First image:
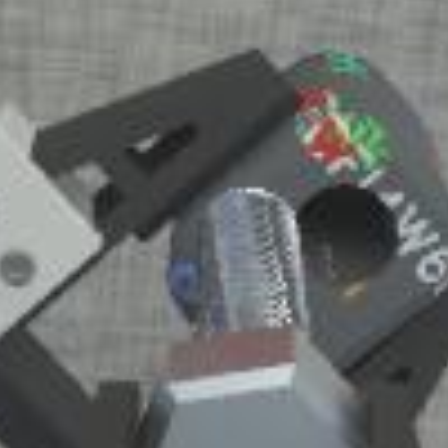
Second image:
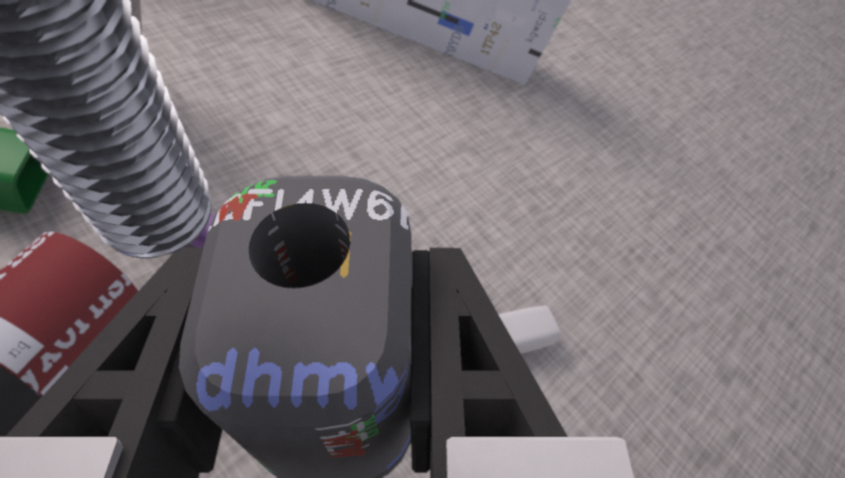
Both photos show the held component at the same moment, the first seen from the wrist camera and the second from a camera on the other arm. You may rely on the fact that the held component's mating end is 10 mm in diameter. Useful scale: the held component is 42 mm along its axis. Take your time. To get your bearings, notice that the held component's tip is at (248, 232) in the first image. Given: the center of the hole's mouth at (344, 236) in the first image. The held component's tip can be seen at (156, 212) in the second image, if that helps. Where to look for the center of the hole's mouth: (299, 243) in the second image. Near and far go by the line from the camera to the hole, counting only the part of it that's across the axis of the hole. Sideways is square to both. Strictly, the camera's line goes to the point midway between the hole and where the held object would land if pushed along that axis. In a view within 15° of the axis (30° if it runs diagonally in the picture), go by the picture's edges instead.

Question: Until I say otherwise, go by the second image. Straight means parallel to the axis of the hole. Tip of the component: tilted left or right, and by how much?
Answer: Left by 2°
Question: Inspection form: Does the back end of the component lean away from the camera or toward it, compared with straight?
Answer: The back end leans 5° toward the camera.
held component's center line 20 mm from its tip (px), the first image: (249, 329)
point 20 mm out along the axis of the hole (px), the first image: (357, 304)
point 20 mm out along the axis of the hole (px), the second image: (257, 115)
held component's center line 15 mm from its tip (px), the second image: (84, 93)
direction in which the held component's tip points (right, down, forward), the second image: [-0.08, 0.49, 0.87]
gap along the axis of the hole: 13 mm
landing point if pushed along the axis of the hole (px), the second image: (202, 280)
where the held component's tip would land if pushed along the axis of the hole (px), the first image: (249, 194)
